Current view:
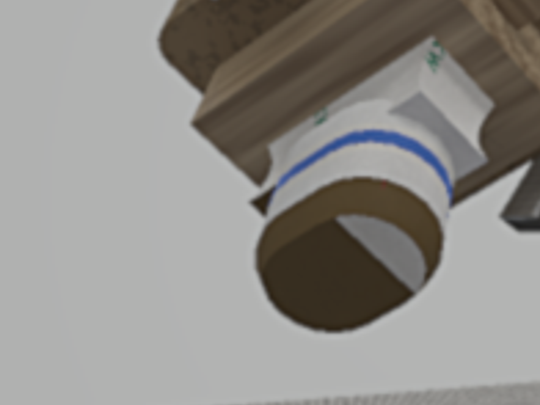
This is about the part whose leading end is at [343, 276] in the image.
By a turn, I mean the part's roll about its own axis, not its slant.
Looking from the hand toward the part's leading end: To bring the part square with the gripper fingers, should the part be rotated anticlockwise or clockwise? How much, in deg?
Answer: clockwise, 10.2°
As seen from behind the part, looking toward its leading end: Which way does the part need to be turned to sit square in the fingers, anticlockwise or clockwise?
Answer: clockwise
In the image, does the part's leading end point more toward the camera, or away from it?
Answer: toward
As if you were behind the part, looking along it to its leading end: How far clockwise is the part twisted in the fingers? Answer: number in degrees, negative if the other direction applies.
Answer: -10.2
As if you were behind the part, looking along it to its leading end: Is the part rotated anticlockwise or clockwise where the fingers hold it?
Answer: anticlockwise
